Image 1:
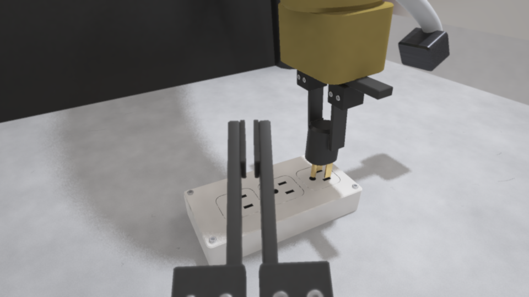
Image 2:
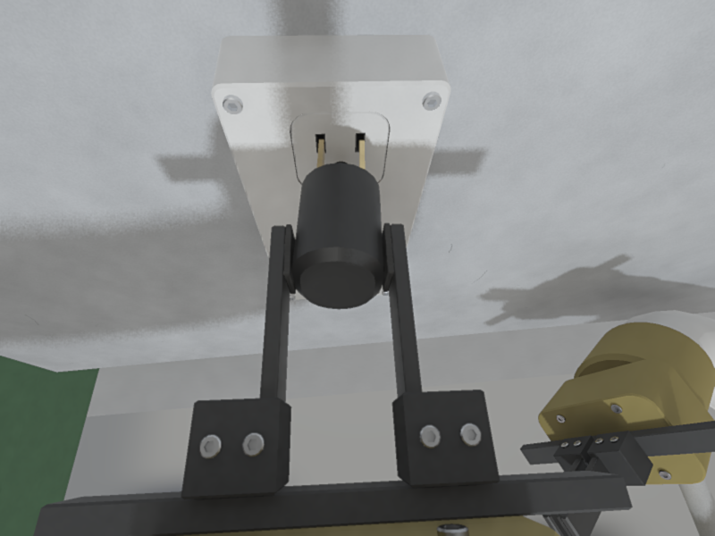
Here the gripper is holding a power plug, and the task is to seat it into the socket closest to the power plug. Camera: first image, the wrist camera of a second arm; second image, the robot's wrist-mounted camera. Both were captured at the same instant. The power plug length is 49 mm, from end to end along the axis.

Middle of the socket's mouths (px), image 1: (317, 176)
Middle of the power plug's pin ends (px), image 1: (318, 174)
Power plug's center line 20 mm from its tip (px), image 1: (321, 155)
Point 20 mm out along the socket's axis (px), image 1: (320, 158)
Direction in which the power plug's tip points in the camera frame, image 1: [-0.04, 0.87, 0.48]
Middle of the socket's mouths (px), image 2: (340, 155)
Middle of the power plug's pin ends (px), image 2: (342, 160)
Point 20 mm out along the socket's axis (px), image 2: (343, 201)
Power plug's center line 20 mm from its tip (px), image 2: (340, 204)
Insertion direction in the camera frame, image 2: [-0.07, -0.87, 0.49]
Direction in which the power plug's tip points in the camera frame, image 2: [0.00, -0.83, 0.55]
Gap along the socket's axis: 2.3 mm
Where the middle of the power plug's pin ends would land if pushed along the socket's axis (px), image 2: (341, 155)
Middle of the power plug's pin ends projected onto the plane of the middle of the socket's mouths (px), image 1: (318, 176)

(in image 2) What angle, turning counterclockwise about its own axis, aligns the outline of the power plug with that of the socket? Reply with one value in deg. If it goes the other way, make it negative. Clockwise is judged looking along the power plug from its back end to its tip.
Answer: 0

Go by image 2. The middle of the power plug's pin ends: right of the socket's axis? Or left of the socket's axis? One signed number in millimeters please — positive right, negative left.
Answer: 0.4

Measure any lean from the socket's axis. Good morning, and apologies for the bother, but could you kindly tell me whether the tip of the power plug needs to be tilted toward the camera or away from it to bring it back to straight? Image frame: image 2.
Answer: Toward
